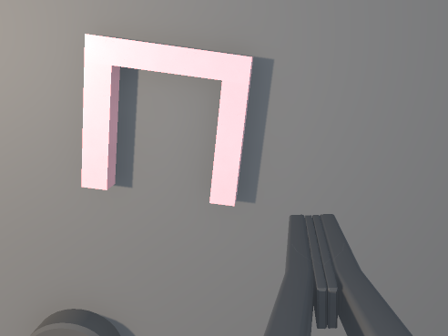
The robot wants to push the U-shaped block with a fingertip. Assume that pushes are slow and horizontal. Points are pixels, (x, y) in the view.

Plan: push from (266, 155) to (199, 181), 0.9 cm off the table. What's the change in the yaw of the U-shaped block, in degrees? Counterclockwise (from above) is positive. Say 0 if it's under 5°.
-22
